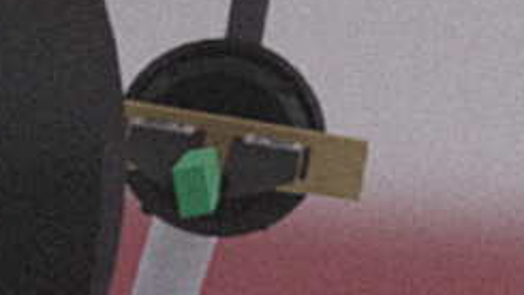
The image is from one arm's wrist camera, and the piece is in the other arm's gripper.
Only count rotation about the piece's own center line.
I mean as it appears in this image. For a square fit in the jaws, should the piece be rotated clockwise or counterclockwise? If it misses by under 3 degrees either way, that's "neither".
clockwise
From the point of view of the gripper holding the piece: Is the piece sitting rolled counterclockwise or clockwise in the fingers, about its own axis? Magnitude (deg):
clockwise, 19 degrees
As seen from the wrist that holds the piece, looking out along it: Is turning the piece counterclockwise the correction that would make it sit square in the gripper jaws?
yes
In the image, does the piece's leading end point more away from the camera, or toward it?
toward
